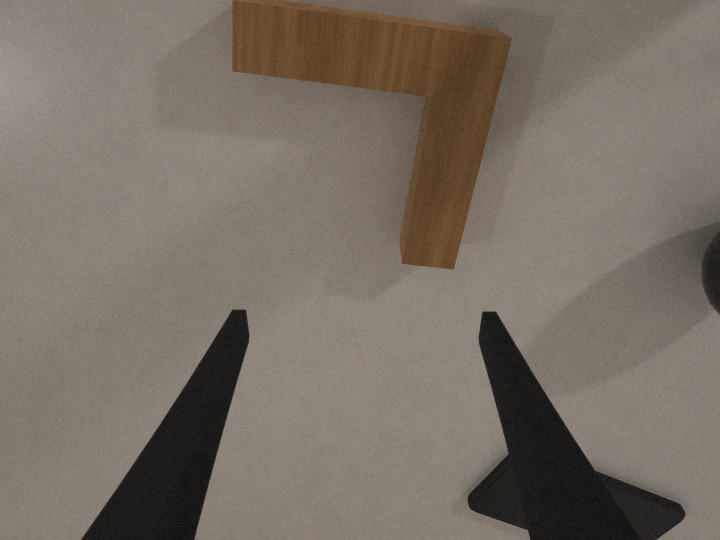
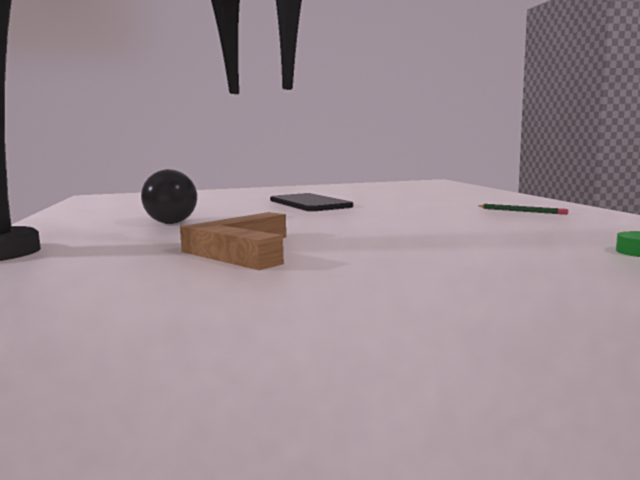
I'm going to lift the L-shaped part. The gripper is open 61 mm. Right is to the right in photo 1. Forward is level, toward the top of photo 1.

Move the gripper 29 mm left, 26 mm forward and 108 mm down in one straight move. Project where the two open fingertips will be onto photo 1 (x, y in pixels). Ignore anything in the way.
(221, 113) and (369, 114)

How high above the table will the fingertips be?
35 mm

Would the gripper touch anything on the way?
No.

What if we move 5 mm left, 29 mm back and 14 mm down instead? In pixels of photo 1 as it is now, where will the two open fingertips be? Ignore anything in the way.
(251, 370) and (446, 372)

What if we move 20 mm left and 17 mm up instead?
(151, 365) and (409, 368)
